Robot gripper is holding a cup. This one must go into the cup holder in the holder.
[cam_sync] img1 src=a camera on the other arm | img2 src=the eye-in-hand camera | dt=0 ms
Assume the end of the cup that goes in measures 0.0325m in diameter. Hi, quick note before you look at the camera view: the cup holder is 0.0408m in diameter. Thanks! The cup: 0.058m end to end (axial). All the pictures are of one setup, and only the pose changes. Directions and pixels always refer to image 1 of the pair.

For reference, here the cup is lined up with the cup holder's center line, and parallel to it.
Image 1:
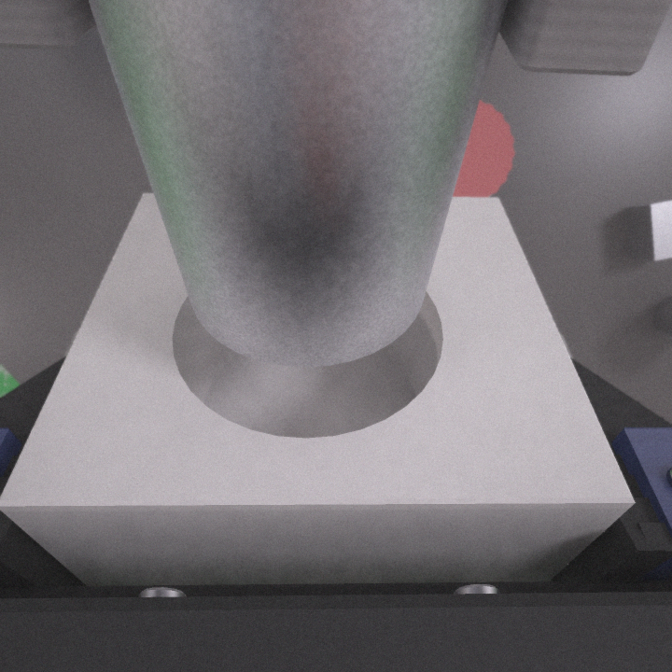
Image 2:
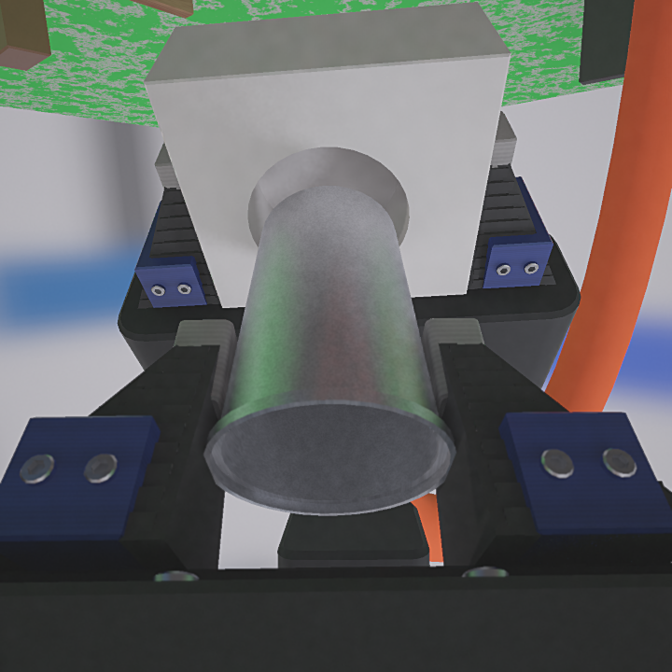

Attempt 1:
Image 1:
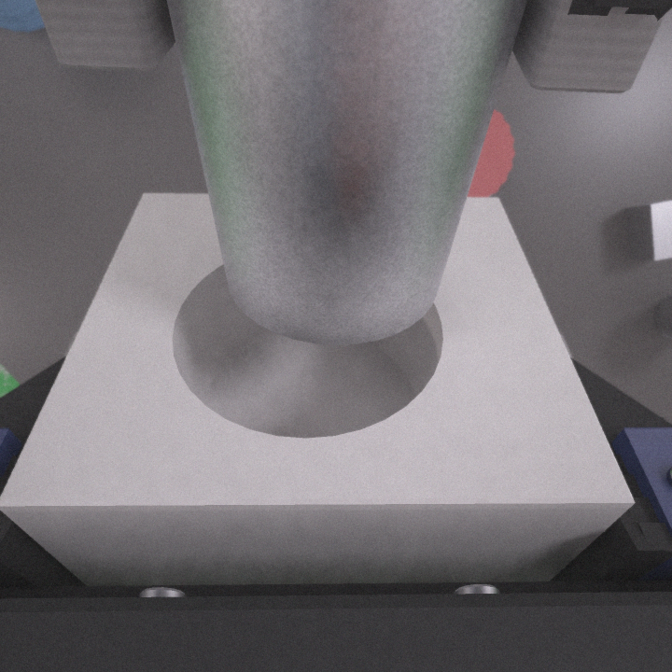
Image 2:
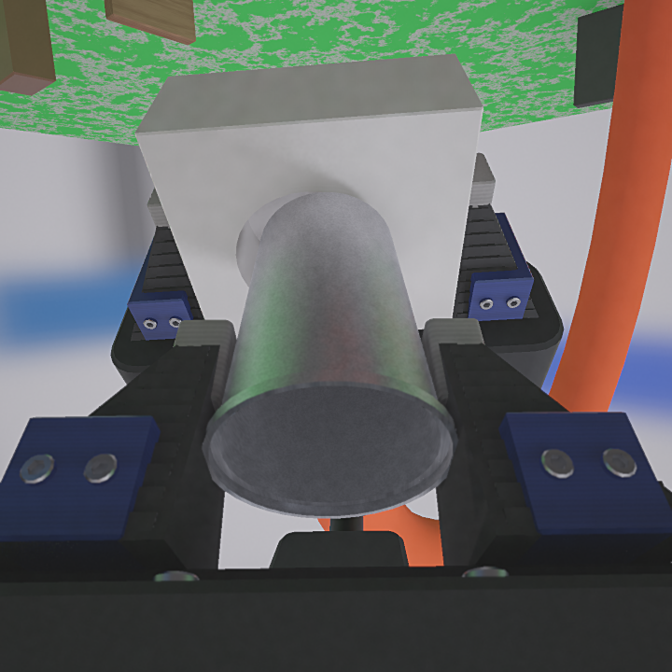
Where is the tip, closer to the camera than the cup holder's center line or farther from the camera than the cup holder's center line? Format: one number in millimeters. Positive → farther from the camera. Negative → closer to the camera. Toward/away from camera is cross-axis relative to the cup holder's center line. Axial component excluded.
6.4
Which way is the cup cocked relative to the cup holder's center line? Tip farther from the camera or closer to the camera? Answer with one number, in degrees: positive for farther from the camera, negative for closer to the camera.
-2

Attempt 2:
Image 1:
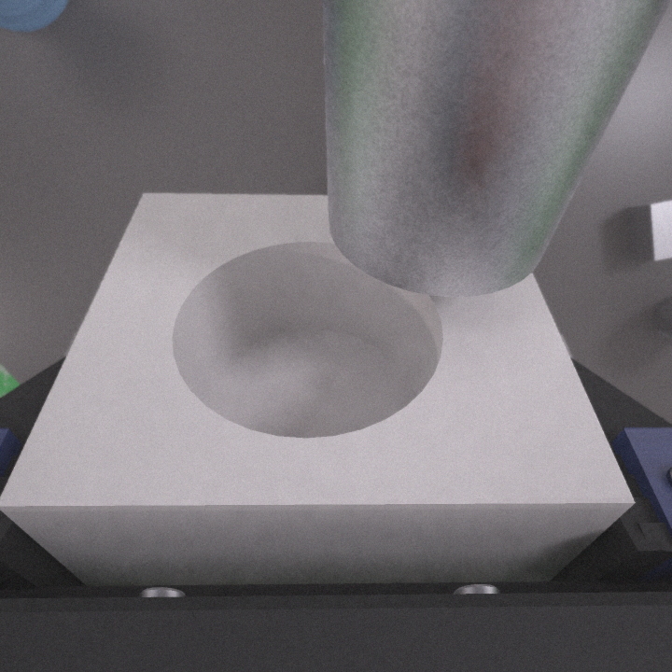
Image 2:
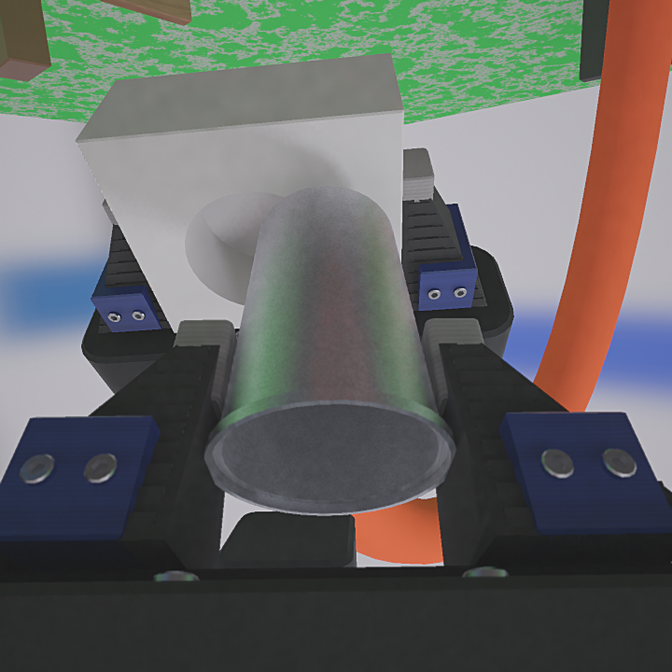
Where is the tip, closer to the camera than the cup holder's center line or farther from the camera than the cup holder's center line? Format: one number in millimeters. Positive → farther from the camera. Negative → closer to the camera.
13.0
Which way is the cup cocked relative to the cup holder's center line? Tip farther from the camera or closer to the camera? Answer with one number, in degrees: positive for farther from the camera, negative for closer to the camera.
0

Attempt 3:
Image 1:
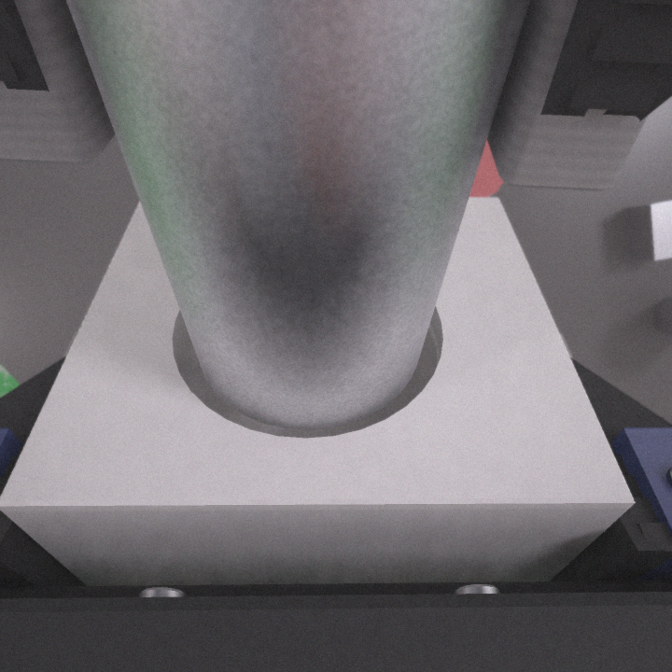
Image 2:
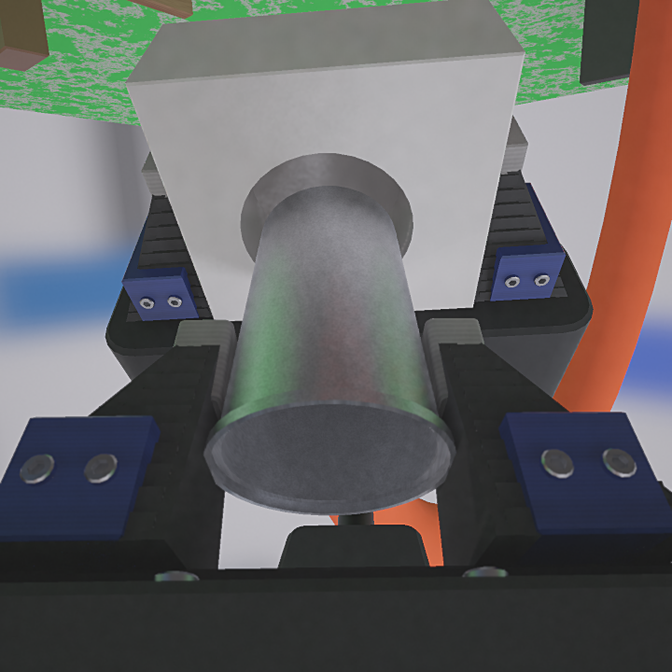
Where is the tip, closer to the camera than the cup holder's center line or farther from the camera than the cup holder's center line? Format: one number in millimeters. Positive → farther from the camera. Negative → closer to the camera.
-3.2
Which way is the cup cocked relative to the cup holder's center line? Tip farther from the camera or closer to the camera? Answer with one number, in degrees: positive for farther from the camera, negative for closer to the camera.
0
